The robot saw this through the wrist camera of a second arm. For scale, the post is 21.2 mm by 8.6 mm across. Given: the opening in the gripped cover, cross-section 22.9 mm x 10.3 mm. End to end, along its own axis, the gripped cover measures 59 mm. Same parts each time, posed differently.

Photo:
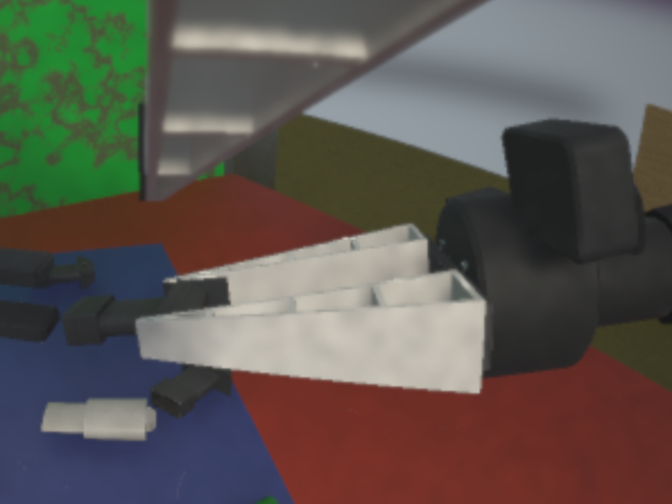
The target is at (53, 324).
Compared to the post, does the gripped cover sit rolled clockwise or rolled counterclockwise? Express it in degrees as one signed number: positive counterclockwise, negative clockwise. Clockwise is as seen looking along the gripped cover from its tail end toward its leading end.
-10

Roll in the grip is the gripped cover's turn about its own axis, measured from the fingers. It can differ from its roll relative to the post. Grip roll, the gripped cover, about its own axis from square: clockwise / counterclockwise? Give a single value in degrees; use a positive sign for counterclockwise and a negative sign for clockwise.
0

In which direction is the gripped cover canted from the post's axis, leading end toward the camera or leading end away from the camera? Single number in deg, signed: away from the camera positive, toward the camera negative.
5

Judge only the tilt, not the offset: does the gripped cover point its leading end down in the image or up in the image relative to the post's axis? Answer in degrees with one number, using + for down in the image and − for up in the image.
9

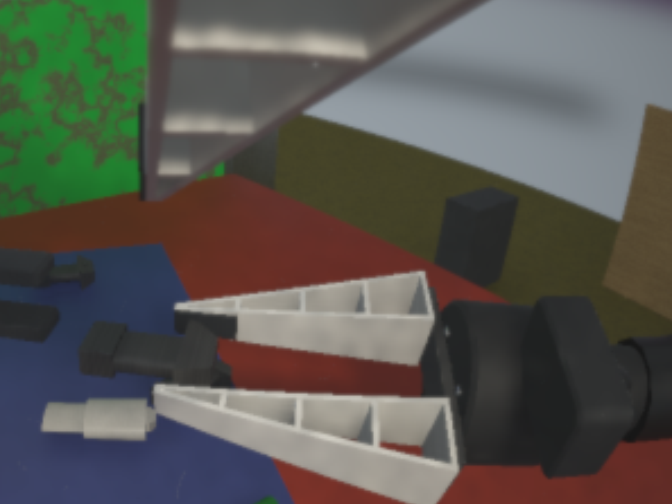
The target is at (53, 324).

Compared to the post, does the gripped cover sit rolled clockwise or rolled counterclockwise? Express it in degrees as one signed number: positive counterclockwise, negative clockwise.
-1

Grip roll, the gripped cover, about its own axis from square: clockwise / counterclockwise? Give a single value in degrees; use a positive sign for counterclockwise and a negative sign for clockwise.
-15

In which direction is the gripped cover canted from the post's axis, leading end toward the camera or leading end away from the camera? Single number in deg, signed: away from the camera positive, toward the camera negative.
0

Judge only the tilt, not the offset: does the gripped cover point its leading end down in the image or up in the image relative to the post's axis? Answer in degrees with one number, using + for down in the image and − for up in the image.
0

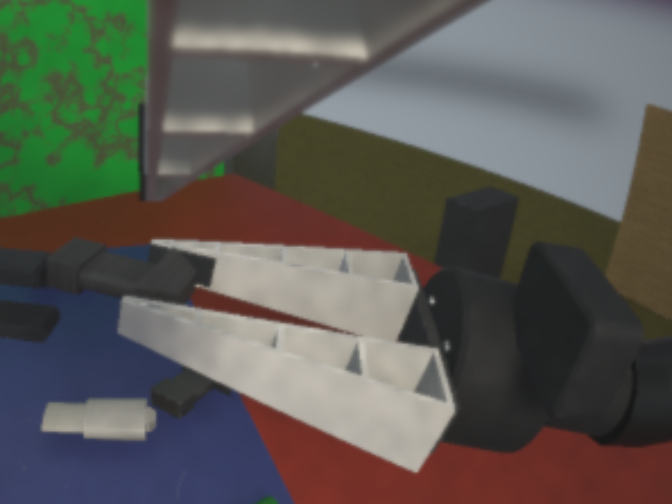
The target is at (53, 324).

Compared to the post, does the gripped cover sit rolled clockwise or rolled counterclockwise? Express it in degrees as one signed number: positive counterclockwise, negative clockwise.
-2

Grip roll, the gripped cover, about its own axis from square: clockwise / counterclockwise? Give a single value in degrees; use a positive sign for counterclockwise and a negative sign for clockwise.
-4

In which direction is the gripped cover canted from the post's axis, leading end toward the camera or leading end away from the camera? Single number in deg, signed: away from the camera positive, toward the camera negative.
5

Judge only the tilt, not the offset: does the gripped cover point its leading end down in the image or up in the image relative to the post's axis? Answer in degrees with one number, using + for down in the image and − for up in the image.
-9

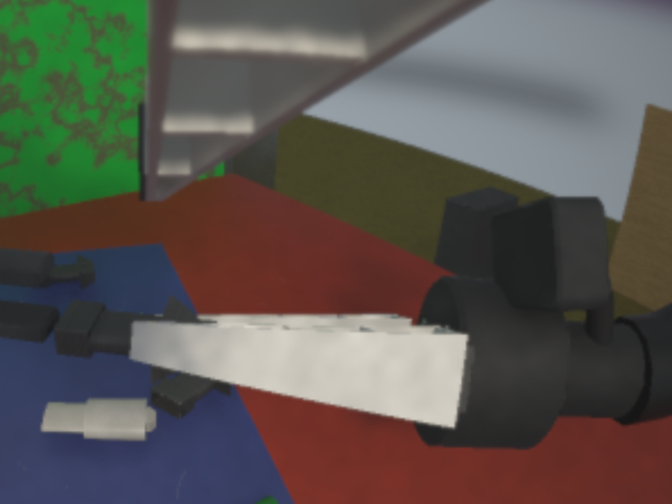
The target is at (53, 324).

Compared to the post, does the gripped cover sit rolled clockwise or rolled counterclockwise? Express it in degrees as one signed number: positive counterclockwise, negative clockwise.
0

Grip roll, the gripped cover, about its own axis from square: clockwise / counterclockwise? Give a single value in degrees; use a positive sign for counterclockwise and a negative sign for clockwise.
27

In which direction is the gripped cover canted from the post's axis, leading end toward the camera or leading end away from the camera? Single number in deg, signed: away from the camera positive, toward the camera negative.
0

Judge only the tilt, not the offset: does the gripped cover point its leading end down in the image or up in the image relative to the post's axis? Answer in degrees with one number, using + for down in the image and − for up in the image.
0

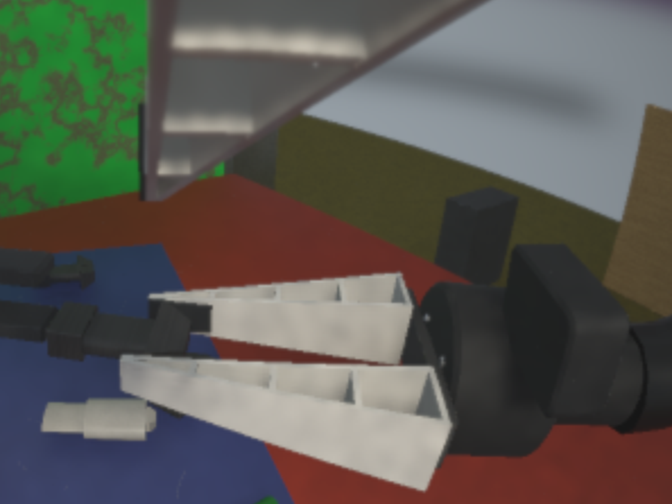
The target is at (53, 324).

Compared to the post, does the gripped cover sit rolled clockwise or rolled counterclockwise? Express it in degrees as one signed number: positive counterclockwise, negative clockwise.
0

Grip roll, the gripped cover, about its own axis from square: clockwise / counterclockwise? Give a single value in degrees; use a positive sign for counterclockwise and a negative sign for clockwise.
0

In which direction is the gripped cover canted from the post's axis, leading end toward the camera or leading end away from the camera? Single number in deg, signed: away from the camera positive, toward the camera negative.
-3

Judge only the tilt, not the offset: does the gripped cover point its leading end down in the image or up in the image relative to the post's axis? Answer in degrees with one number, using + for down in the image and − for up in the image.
-1

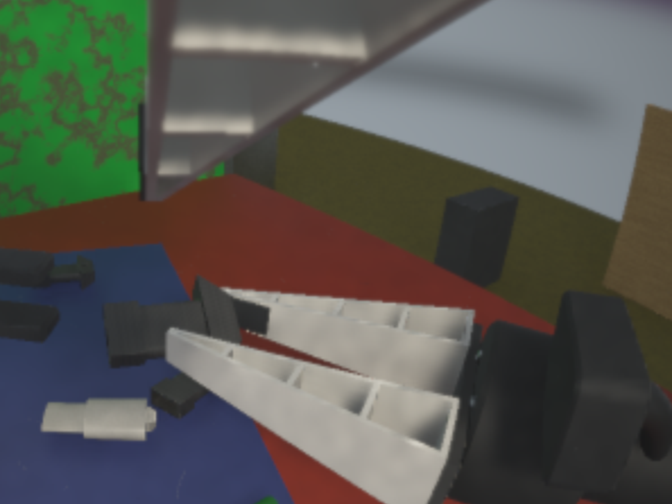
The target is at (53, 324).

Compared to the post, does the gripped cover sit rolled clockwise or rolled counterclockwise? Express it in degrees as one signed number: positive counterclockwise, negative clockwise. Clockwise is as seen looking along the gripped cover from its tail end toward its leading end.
31

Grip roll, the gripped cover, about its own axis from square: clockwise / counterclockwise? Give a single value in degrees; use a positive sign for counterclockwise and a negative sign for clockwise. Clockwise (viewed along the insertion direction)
31

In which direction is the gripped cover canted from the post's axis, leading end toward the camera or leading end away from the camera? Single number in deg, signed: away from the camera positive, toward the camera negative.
-18

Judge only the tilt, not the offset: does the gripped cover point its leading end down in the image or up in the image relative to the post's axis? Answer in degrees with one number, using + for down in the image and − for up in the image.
13

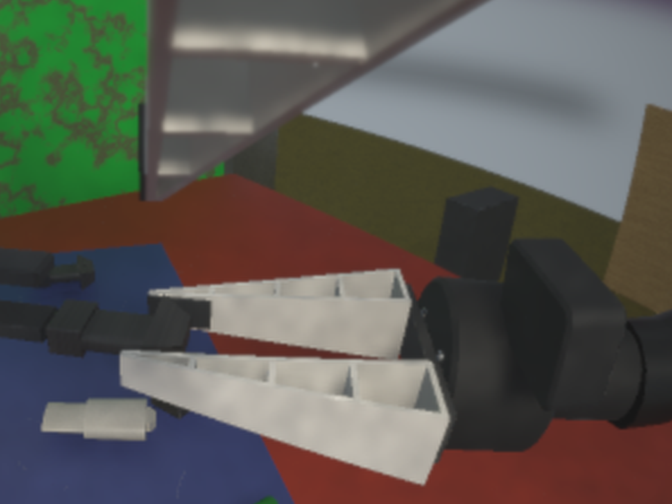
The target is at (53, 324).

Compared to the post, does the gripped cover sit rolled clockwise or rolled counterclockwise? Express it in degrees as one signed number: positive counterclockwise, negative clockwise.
0

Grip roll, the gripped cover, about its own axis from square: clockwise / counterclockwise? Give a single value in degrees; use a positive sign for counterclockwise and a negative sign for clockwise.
0

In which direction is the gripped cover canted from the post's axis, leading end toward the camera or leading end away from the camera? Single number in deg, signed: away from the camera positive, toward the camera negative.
0

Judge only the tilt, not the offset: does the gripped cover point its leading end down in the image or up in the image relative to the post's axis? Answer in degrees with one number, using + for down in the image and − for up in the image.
0
